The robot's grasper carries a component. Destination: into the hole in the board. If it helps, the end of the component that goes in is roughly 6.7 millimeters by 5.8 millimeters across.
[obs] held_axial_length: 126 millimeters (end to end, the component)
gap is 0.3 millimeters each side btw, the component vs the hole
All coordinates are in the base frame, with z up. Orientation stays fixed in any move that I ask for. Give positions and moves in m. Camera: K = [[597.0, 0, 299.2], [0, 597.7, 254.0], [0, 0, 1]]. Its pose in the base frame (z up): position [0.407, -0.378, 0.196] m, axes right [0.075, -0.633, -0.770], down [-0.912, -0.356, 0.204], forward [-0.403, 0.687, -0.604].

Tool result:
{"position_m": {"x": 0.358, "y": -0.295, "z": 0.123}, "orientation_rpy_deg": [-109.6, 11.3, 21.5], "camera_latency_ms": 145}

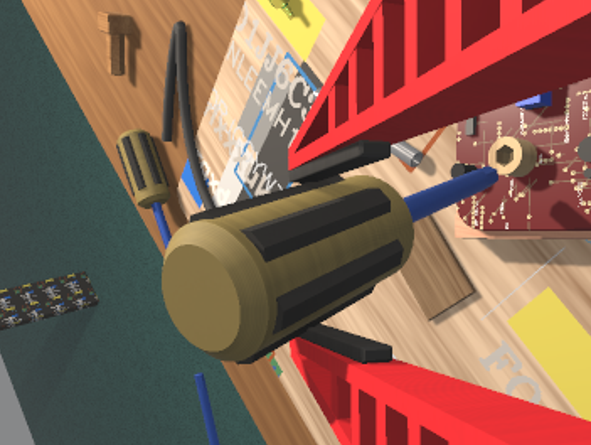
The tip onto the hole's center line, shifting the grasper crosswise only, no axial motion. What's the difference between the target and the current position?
{"x": 0.007, "y": 0.002, "z": -0.001}
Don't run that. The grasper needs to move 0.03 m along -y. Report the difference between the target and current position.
{"x": 0.000, "y": -0.030, "z": 0.000}
